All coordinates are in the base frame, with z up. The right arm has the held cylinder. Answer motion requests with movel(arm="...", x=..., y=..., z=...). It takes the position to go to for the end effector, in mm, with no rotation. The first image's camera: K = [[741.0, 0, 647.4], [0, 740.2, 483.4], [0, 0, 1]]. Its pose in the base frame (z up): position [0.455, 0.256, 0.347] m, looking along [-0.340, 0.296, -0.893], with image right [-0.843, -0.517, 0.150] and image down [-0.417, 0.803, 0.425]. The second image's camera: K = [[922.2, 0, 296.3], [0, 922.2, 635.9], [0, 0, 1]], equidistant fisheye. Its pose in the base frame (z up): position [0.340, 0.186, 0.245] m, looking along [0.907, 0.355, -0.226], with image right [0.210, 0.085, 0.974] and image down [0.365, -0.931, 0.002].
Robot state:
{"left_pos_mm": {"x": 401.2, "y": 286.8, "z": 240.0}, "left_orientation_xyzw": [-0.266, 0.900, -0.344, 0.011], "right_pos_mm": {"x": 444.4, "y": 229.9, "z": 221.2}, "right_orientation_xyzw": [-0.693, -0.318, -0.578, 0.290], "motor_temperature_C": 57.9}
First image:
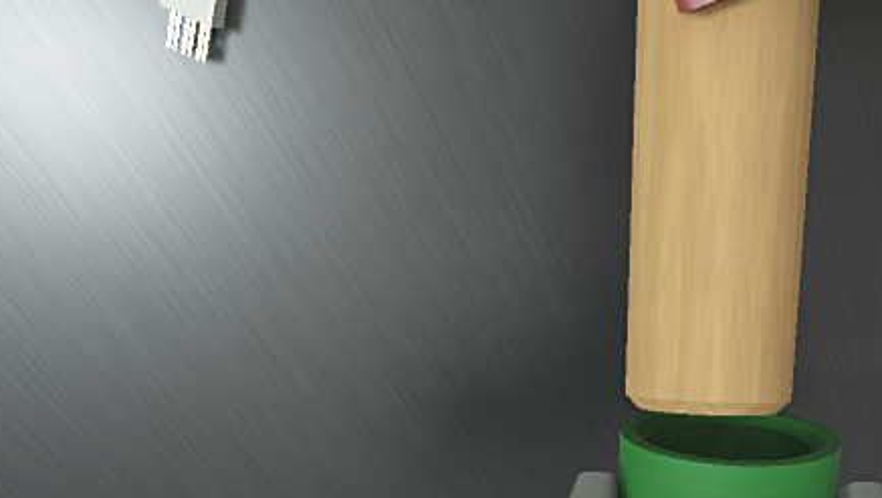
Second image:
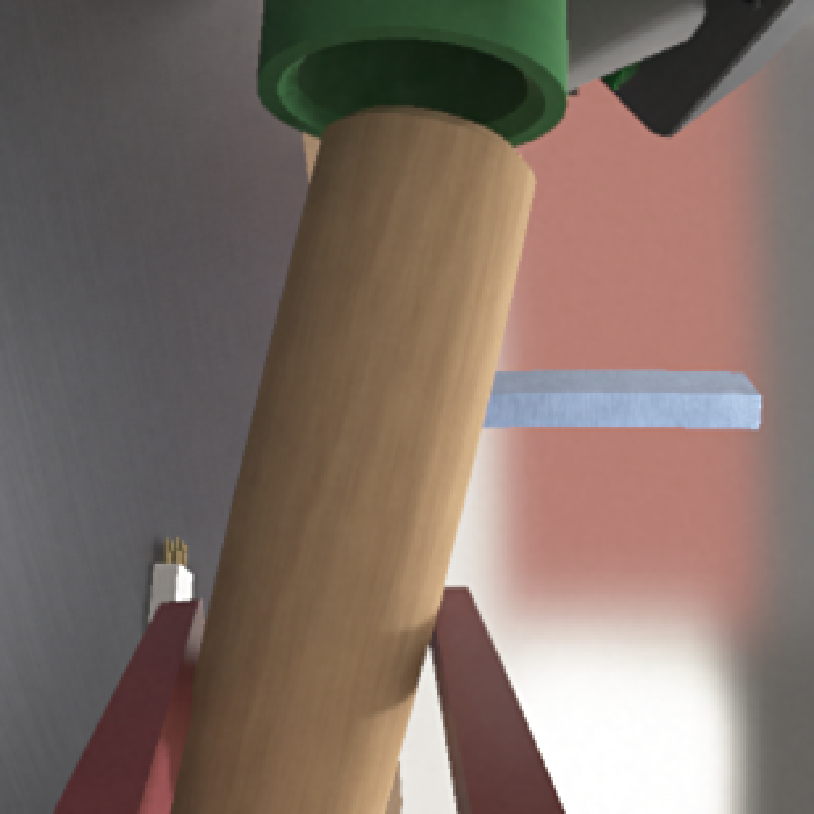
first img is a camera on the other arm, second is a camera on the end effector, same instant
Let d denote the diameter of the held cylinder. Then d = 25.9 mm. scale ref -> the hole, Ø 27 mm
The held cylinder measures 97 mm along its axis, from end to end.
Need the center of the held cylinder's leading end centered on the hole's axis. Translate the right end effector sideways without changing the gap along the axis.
movel(arm="right", x=440.3, y=227.9, z=219.2)
